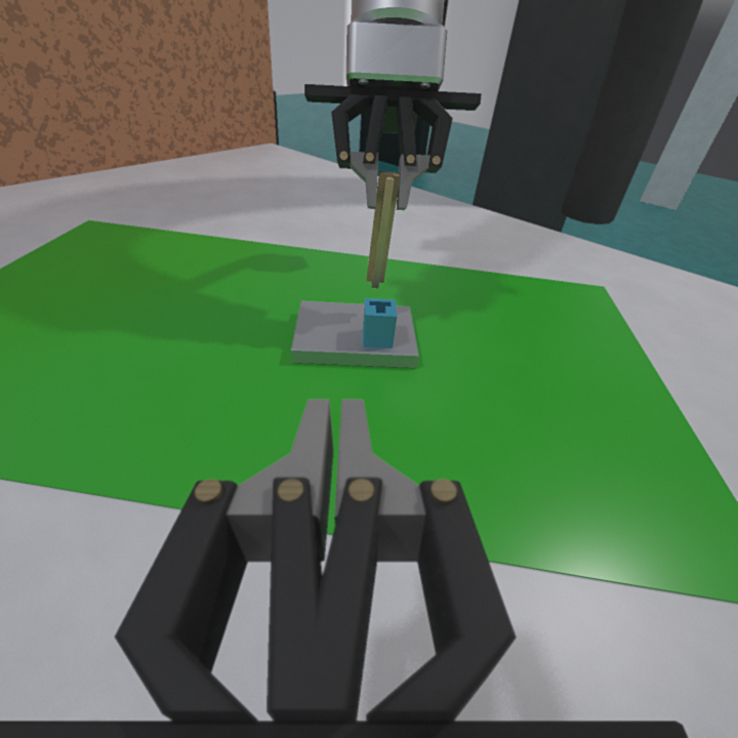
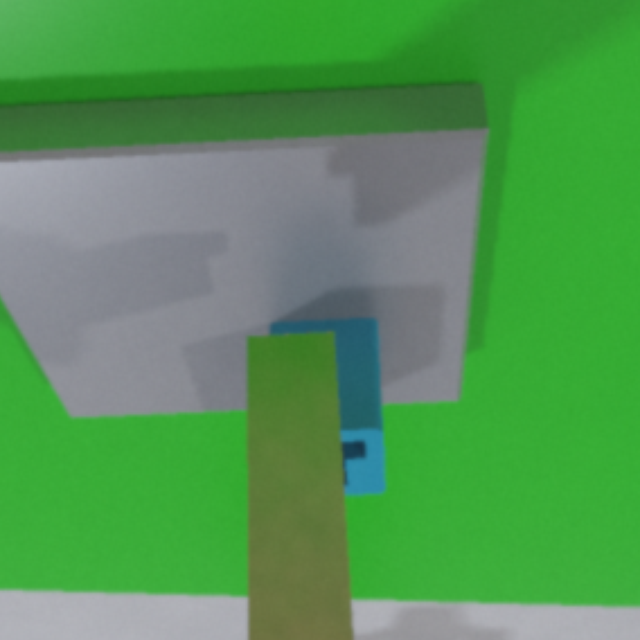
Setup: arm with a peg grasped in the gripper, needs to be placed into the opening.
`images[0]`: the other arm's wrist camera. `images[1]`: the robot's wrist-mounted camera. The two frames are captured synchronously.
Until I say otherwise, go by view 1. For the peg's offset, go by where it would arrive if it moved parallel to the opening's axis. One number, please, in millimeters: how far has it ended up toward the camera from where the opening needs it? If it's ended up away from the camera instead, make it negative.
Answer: -29.0 mm
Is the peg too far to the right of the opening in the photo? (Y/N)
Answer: N
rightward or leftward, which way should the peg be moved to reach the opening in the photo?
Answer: rightward
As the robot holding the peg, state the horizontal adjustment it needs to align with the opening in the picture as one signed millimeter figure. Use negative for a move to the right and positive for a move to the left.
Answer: -5.4 mm
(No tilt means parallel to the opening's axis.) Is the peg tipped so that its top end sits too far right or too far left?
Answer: right
